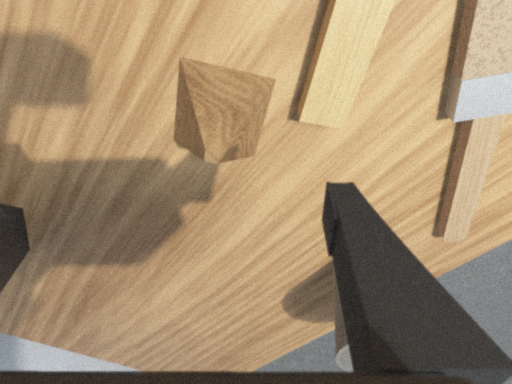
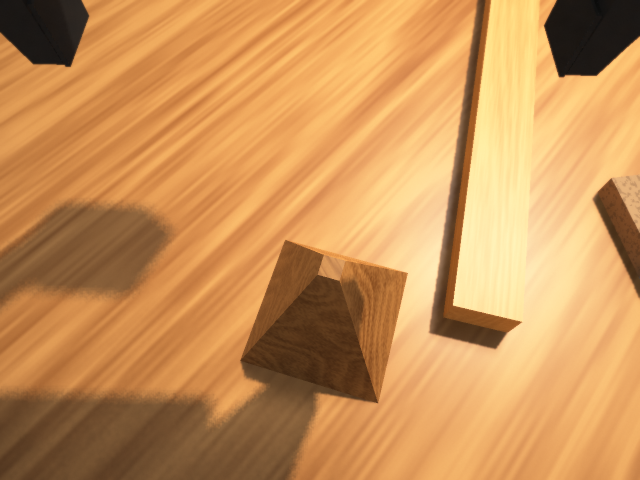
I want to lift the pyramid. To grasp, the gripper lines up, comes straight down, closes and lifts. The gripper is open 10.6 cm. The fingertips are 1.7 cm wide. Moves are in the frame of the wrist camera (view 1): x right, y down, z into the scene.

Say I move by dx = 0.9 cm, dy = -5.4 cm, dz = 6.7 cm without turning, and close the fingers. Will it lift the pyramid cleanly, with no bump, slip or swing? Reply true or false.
false

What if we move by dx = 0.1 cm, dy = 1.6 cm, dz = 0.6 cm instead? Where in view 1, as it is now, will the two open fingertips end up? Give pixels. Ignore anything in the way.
[15, 253] and [321, 249]
